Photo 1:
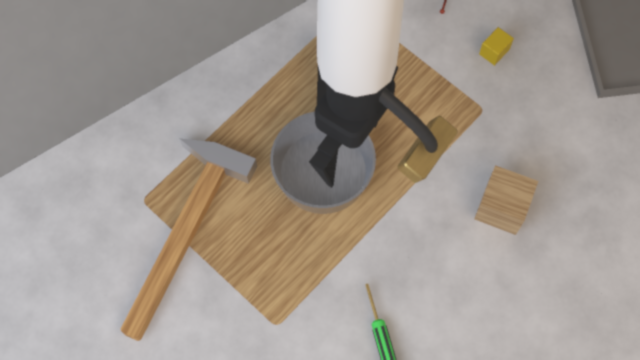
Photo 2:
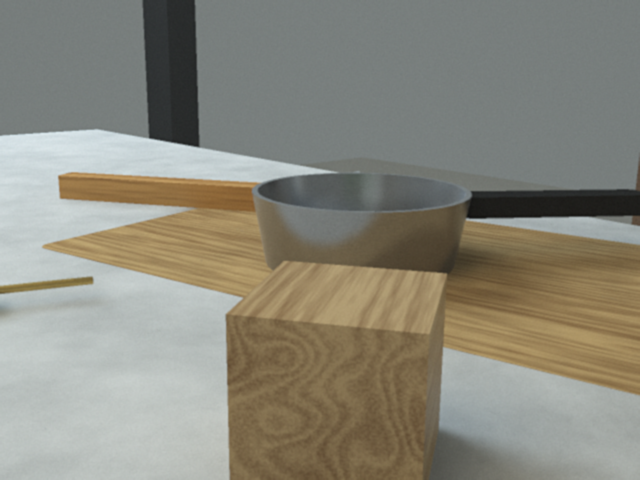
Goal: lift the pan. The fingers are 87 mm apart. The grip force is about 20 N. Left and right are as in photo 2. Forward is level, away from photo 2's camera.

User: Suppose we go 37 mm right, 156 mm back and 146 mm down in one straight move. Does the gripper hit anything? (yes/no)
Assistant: no
